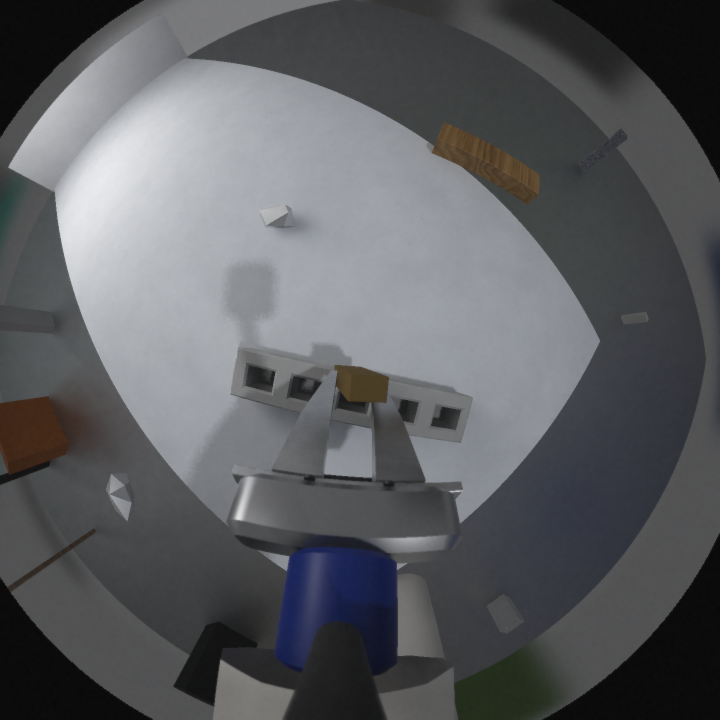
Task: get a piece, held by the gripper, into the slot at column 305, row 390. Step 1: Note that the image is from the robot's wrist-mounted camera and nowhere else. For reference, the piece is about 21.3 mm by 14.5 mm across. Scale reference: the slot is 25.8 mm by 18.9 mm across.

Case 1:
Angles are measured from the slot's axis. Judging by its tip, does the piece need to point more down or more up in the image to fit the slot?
down

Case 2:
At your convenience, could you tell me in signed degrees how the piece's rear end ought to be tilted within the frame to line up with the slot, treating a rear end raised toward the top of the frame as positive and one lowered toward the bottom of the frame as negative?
+2.1°

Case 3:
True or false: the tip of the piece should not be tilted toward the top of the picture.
True

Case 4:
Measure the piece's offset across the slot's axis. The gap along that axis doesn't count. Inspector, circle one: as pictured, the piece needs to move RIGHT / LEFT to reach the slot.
Left

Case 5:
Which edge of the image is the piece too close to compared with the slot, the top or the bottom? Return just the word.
top

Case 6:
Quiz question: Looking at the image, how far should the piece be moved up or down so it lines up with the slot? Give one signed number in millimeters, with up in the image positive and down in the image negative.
-14 mm

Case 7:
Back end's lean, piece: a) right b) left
a

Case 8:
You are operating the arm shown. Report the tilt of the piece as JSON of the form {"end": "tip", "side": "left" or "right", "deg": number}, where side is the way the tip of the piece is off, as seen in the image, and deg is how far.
{"end": "tip", "side": "left", "deg": 10.5}

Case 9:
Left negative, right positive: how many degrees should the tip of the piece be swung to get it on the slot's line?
10.5°

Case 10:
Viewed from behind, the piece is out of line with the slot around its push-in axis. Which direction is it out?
Counterclockwise

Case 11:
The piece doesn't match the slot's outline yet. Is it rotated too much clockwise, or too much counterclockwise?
It's rotated too much counterclockwise.

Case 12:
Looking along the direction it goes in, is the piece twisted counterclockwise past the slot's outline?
Yes.
